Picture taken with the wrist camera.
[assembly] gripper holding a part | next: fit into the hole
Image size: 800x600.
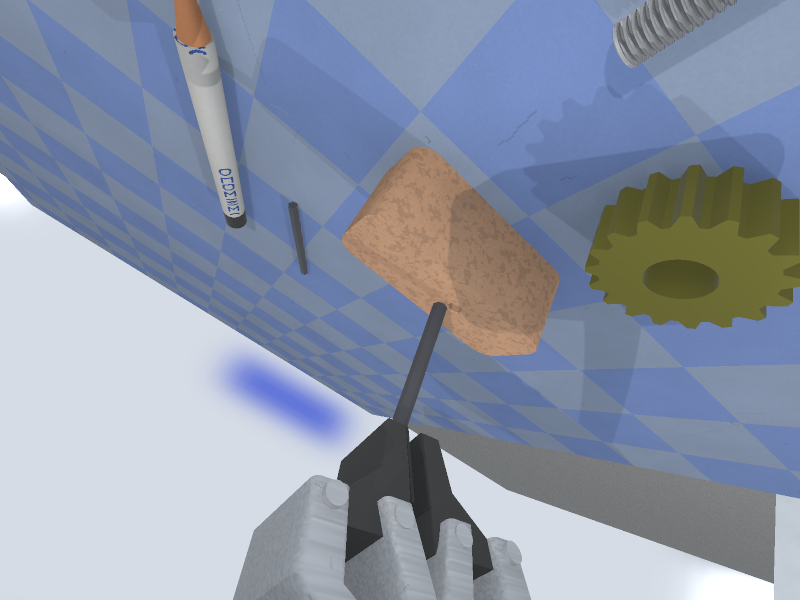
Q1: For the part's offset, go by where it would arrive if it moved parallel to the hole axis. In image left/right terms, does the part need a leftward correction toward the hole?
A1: No
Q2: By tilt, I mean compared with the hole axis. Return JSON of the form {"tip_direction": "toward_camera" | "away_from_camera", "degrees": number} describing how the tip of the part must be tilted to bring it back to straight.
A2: {"tip_direction": "away_from_camera", "degrees": 3}
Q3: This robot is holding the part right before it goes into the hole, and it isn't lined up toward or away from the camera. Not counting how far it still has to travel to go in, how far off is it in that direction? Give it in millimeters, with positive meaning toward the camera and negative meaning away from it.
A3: +2.6 mm
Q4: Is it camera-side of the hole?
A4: Yes.
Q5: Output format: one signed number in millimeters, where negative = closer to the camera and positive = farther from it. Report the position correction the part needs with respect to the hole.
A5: 2.6
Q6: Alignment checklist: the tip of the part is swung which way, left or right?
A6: left
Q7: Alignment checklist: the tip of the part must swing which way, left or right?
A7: right
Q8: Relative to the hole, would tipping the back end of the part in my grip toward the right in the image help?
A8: No
